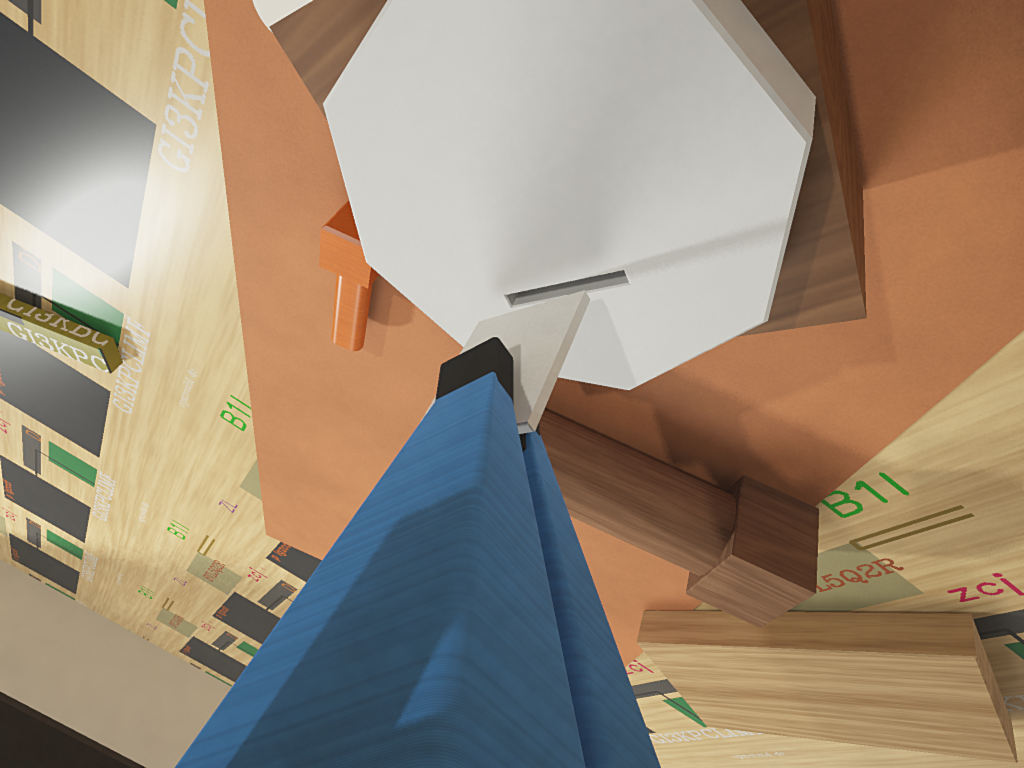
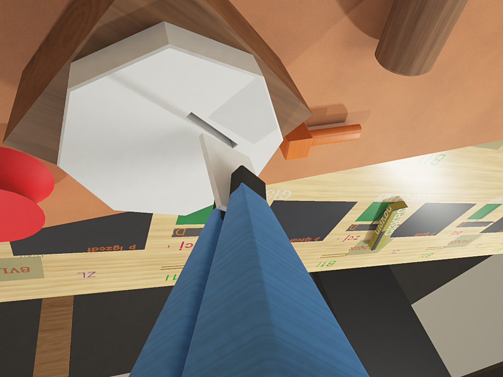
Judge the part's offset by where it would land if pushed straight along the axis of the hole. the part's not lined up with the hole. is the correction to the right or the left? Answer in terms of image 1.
to the right

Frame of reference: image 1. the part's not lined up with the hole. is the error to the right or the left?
to the left

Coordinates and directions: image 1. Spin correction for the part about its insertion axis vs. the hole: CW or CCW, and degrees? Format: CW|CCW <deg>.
CW 5

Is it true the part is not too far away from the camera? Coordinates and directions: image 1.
No

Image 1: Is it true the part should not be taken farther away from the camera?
Yes
